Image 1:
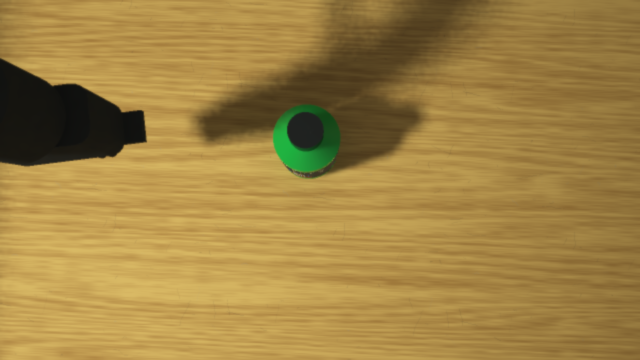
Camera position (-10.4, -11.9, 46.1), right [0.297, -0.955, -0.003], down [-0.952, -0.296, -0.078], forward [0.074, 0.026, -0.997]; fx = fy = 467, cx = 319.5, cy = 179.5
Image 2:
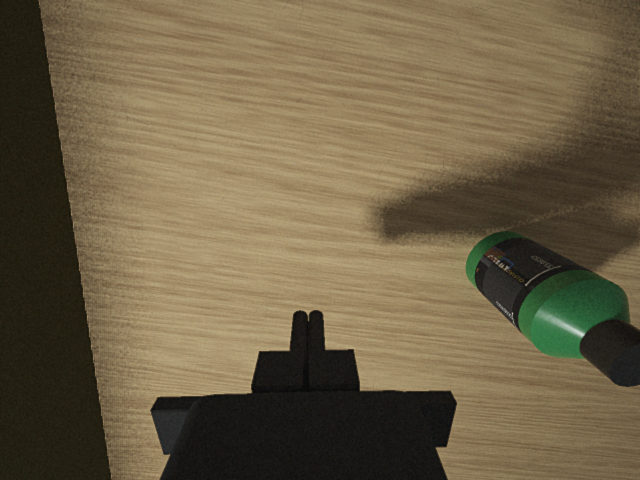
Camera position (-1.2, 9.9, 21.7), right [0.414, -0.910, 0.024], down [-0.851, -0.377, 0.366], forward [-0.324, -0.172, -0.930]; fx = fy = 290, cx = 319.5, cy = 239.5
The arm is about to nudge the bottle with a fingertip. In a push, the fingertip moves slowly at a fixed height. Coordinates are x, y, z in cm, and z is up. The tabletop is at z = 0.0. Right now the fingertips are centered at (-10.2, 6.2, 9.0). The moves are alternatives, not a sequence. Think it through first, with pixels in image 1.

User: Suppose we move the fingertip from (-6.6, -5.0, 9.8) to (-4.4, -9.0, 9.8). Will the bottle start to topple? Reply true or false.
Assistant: Center of mass: (307, 143)
Path: (252, 144) to (309, 132)
The push is 9.8 cm up, and the edge of the base is 2.8 cm past the center of mass.
Tipping takes table friction over about 0.3, and most tables have more.
Answer: true

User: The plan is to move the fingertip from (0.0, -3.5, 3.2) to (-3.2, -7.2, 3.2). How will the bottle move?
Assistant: Center of mass: (307, 143)
Path: (269, 83) to (296, 127)
The push is 3.2 cm up, and the edge of the base is 2.8 cm past the center of mass.
Tipping takes table friction over about 0.9, and most tables have less.
Answer: It slides along, and stays upright.

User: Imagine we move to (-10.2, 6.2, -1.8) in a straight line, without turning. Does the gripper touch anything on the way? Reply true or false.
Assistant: Path of the gripper's tip: (107, 147) to (155, 162)
Height above the table: 9.0 cm to -1.8 cm
After 9.1 cm, a finger hits the table at (150, 155).
Answer: true

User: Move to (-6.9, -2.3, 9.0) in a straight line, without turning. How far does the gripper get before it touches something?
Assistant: Path of the gripper's tip: (107, 147) to (221, 139)
Height above the table: 9.0 cm to 9.0 cm
Nothing is in the way.
Answer: All the way
